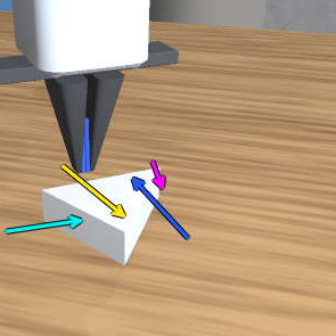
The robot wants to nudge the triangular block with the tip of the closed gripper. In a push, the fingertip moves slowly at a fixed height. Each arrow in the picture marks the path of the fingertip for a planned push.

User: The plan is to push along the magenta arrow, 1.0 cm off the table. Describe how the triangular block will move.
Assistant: It slides, and turns clockwise by about 20° (seen from above).

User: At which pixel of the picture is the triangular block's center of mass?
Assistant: [109, 210]

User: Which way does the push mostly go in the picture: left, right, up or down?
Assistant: down
